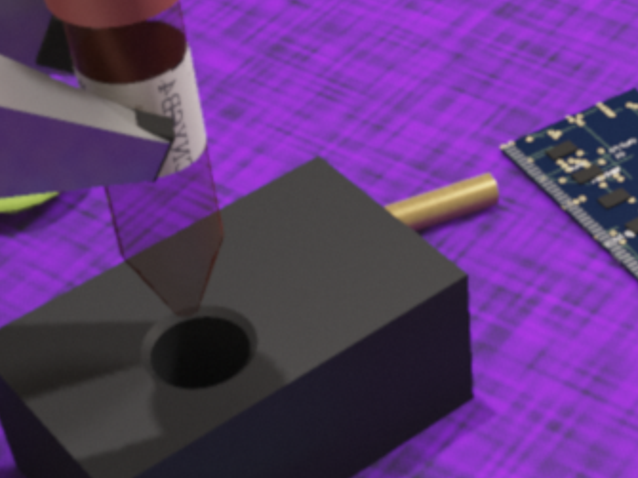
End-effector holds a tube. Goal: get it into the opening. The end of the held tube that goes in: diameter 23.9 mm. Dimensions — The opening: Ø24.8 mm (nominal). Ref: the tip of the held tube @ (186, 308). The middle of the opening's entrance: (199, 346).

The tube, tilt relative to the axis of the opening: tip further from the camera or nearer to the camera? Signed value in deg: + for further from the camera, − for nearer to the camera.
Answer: -2
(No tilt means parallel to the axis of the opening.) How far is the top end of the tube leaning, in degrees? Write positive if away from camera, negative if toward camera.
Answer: +2°
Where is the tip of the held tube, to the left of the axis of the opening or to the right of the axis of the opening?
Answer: Left
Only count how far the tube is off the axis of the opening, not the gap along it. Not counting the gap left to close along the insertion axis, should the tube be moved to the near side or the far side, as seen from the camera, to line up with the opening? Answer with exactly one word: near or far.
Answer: far
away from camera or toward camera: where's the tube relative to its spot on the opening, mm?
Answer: toward camera, 3 mm
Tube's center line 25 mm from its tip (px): (168, 228)
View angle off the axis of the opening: 45 degrees
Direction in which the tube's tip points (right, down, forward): [0.04, 0.72, 0.69]
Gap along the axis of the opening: 16 mm
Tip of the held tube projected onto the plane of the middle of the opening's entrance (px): (196, 354)
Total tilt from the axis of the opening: 2 degrees
